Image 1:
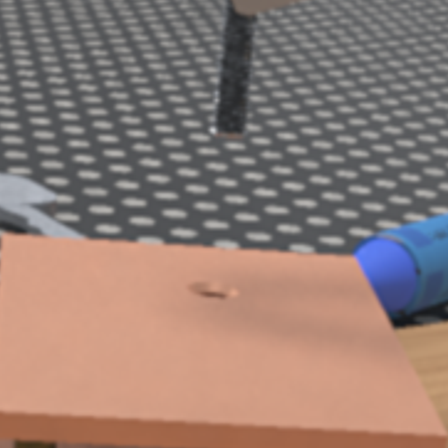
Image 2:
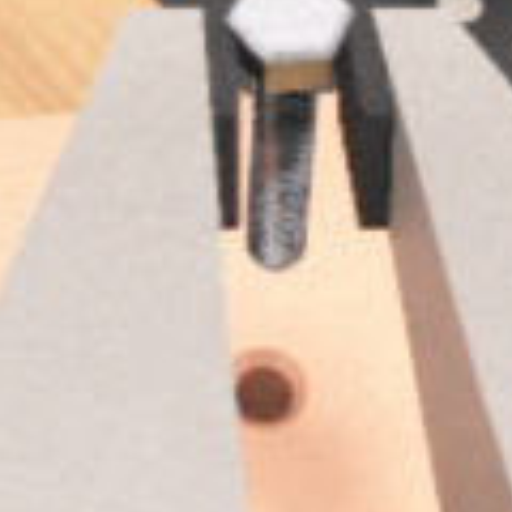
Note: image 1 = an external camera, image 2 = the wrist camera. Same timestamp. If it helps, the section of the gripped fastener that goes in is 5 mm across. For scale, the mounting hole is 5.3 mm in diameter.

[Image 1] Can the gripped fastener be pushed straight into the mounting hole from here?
Yes. It's lined up and straight, so guide it straight in.
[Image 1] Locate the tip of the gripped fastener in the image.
(228, 133)
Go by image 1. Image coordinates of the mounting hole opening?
(213, 289)
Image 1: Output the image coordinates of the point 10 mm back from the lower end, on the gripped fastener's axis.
(235, 61)
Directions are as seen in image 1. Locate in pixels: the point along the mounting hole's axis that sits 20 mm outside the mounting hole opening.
(227, 148)
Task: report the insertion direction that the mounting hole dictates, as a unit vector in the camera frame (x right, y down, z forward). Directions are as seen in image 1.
[-0.10, 0.98, 0.20]
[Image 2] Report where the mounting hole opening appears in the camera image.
(263, 387)
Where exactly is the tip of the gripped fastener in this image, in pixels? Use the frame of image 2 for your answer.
(275, 246)
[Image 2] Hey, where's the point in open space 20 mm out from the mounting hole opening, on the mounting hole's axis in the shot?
(273, 261)
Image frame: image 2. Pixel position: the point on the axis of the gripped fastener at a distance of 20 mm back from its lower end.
(285, 96)
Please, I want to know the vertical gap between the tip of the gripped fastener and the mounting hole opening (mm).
22.1
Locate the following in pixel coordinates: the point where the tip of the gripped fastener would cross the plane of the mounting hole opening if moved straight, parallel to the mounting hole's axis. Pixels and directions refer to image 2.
(264, 387)
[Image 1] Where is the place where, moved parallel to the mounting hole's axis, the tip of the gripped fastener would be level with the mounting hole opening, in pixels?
(213, 289)
